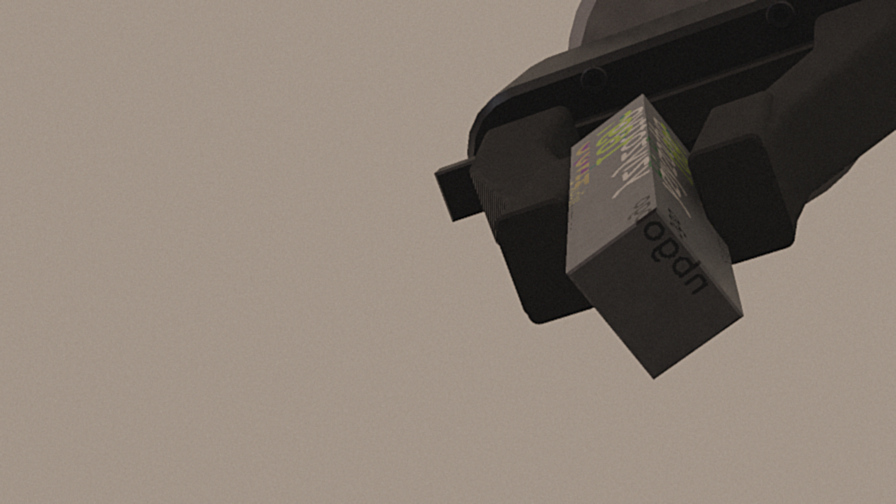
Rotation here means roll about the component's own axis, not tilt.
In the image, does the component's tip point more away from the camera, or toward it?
Toward
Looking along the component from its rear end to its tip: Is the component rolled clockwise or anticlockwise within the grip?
Clockwise
